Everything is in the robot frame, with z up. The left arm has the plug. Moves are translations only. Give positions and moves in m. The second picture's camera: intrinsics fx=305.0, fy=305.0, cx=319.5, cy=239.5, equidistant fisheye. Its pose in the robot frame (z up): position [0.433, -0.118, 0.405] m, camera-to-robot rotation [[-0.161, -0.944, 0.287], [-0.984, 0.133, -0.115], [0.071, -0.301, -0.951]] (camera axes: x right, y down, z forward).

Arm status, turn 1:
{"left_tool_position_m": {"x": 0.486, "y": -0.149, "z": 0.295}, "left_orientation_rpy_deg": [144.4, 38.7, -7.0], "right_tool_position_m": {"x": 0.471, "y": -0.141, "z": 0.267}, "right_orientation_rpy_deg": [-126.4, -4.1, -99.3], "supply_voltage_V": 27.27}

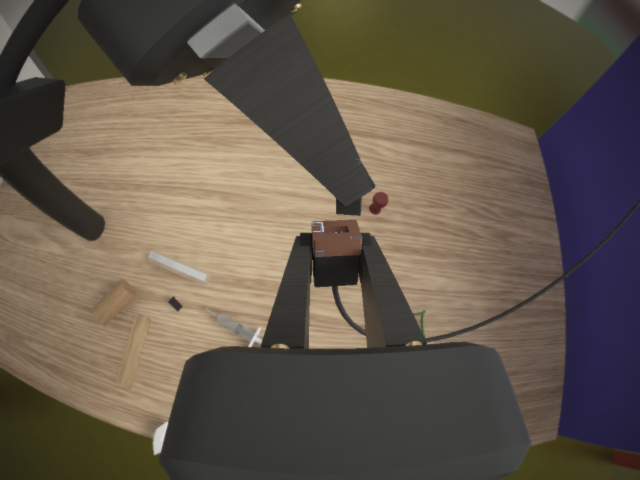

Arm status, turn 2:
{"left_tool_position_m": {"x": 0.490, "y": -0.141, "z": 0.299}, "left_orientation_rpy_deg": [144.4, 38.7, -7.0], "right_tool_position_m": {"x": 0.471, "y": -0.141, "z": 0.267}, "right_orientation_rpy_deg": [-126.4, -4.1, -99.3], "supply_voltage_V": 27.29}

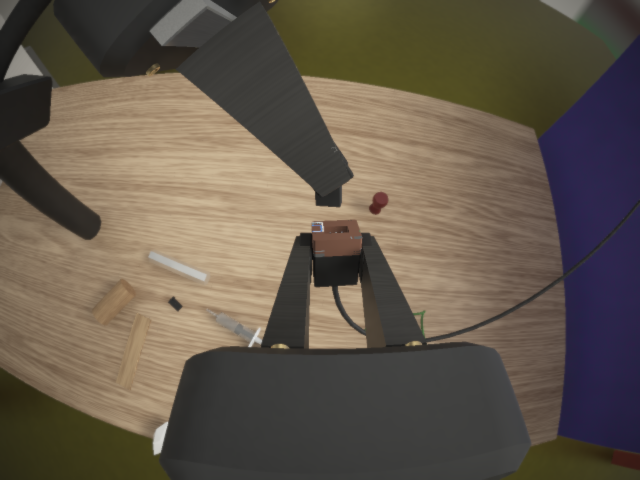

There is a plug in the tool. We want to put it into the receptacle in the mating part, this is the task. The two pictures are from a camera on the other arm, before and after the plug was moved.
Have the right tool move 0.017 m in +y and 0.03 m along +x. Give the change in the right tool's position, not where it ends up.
{"x": 0.030, "y": 0.017, "z": 0.000}

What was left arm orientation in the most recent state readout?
[144.4, 38.7, -7.0]
